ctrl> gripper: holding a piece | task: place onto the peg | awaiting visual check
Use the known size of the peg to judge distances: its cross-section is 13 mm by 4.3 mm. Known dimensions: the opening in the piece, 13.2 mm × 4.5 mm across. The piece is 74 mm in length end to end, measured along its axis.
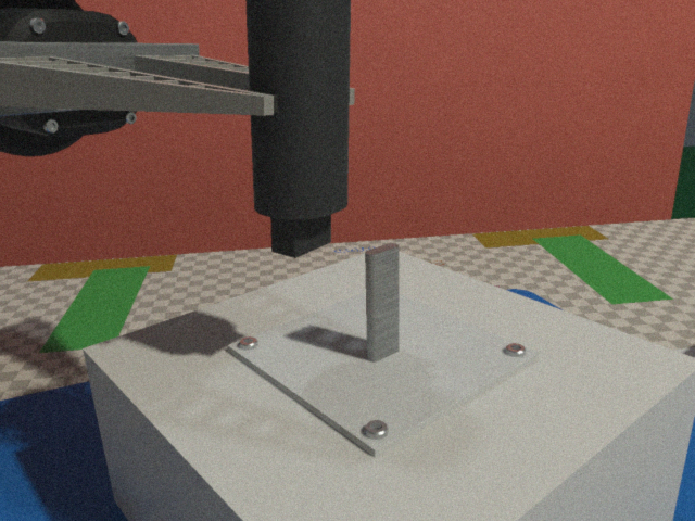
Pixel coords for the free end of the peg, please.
[382, 248]
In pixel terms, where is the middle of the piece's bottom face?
[301, 247]
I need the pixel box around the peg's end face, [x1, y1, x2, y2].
[364, 243, 399, 254]
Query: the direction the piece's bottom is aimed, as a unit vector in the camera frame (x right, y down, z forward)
[-0.01, 0.93, 0.36]
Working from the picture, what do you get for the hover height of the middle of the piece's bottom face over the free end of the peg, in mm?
2.9 mm
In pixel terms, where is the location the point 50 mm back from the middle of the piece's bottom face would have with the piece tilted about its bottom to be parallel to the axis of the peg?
[291, 81]
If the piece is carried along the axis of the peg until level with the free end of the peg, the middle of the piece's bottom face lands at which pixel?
[302, 256]
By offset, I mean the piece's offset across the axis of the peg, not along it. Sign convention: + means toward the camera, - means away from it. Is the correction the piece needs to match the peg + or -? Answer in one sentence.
The correction is -.
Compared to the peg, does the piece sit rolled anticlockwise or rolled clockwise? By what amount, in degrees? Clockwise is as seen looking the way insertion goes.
Anticlockwise, 15 degrees
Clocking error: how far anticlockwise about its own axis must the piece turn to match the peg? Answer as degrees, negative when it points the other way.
-15
